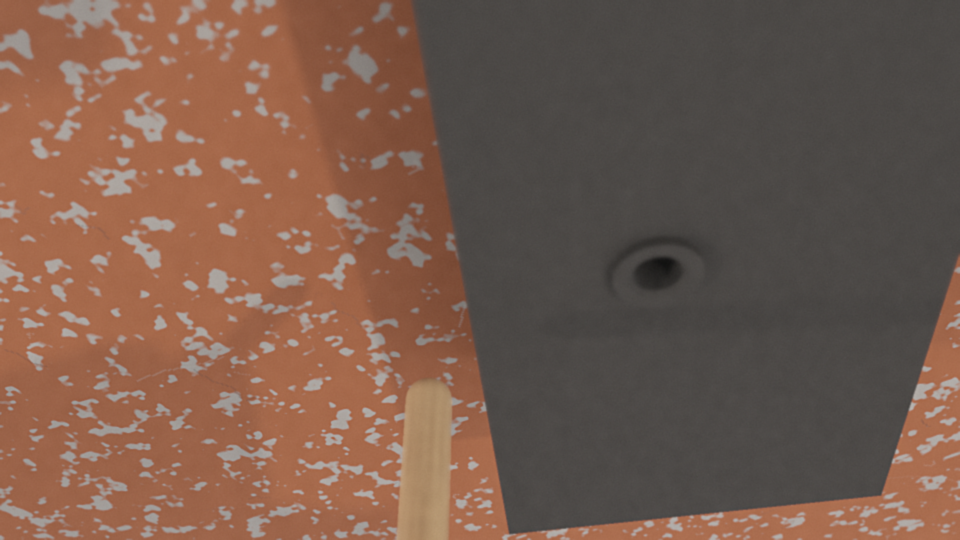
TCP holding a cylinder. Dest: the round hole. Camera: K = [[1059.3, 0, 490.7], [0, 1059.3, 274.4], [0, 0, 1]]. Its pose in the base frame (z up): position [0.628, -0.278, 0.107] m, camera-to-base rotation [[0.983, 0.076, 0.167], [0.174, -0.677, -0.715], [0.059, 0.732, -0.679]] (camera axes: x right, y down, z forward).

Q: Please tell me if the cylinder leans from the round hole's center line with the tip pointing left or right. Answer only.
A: right
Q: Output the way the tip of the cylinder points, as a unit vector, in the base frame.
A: [0.06, -0.01, -1.00]
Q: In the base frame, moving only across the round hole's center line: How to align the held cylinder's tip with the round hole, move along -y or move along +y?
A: +y
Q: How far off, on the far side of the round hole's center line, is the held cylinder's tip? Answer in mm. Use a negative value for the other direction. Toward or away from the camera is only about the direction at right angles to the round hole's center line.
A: 5.6
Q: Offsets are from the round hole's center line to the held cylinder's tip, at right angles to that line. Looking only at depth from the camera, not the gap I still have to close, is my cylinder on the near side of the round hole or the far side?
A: It's on the far side.
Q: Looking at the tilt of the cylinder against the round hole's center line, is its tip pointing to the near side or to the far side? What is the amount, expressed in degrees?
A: far side, 1°
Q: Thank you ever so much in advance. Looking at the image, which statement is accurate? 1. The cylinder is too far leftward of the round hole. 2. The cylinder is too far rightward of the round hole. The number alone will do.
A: 1
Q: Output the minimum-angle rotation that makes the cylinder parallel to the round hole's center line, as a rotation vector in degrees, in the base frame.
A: [1, 3, 0]
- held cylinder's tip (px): (429, 383)
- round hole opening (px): (658, 277)
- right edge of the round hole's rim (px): (684, 274)
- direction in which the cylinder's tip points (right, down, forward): [0.00, -0.72, 0.69]
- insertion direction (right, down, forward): [-0.06, -0.73, 0.68]
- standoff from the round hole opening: 6.0 mm
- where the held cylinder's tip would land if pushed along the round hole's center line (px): (428, 339)
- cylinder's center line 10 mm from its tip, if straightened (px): (431, 463)
